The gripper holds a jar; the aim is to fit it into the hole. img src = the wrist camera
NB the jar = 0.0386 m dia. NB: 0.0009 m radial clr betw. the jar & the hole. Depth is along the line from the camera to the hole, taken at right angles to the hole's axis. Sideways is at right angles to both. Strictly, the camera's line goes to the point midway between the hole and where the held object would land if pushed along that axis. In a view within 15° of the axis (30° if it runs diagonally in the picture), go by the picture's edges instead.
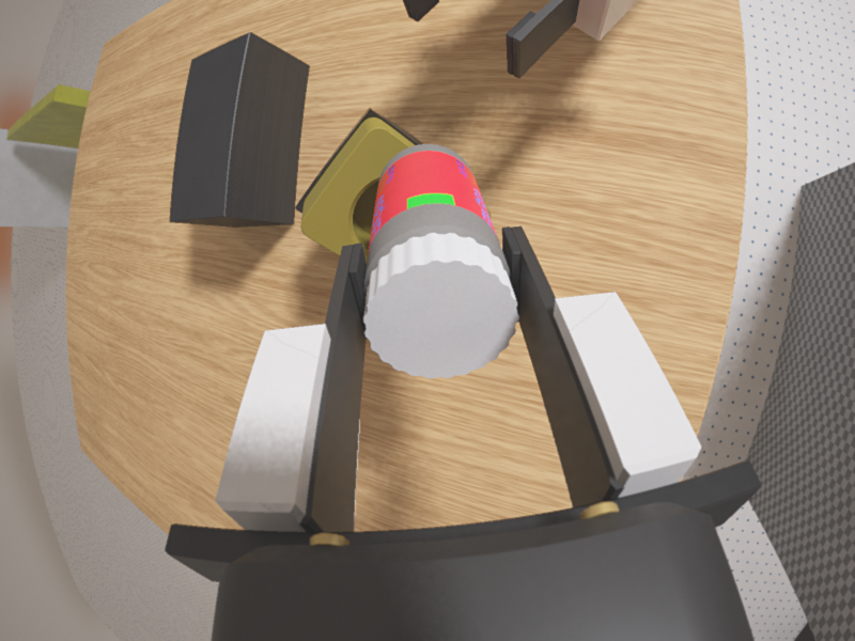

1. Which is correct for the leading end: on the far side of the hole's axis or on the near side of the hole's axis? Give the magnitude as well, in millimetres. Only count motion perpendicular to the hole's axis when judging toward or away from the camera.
12.9 mm to the near side
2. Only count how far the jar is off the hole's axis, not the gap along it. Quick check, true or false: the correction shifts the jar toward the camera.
False
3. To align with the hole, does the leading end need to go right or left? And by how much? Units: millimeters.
16.6 mm left
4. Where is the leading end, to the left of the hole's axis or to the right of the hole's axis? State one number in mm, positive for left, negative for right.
-16.6
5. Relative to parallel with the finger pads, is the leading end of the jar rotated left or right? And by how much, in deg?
0°
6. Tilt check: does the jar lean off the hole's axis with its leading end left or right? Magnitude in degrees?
10° right
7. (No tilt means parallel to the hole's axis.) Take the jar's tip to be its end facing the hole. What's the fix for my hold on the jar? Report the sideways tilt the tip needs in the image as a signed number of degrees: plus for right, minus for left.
-10°
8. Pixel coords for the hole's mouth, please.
[398, 220]
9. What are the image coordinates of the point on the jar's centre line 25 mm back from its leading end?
[429, 215]
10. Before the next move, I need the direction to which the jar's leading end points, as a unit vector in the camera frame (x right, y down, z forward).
[-0.07, -0.63, 0.77]
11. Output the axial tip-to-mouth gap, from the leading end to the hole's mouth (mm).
12.1
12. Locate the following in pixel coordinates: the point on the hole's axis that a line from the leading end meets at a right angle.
[402, 231]
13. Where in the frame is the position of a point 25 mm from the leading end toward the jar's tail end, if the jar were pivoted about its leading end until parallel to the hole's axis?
[441, 211]
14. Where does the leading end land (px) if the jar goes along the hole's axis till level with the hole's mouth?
[420, 179]
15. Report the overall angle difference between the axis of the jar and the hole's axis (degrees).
10
